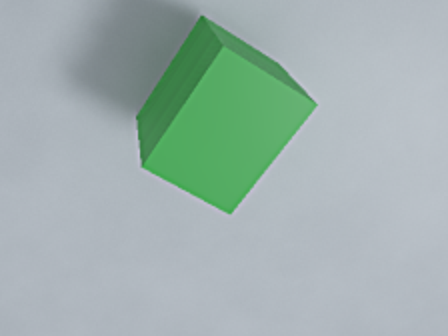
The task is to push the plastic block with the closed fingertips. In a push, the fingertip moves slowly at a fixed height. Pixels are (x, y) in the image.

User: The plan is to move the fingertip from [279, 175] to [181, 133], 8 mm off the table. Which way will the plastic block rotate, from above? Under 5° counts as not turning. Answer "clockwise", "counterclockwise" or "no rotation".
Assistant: clockwise
